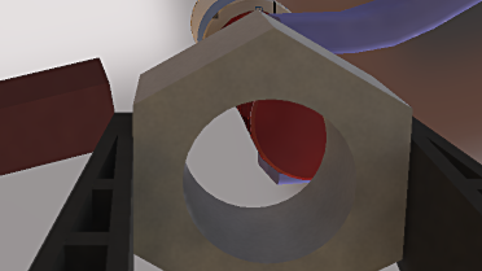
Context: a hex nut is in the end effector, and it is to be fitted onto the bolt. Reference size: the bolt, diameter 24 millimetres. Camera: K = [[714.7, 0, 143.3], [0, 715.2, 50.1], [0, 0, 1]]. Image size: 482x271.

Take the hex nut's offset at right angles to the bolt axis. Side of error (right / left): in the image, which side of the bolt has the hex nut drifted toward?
Left
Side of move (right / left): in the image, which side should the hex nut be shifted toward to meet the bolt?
Right
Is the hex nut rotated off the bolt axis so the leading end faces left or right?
right
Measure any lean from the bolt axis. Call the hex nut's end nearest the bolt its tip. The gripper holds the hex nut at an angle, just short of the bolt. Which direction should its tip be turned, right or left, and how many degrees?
Left, 2 degrees
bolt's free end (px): (313, 122)
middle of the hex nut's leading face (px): (253, 139)
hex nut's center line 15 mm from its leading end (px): (264, 170)
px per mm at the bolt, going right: 5.4
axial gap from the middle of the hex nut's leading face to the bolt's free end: 11 mm
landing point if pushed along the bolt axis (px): (245, 121)
